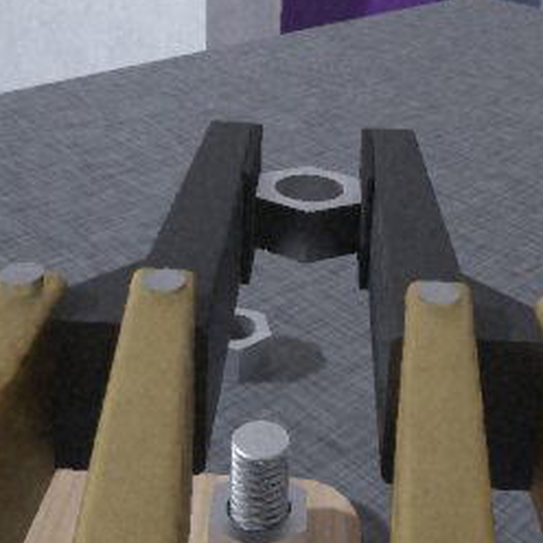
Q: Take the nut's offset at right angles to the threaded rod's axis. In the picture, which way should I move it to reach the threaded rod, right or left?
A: left
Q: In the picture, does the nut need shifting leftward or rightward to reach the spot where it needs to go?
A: It needs shifting leftward.
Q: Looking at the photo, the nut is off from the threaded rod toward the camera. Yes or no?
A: No
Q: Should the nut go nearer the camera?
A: Yes
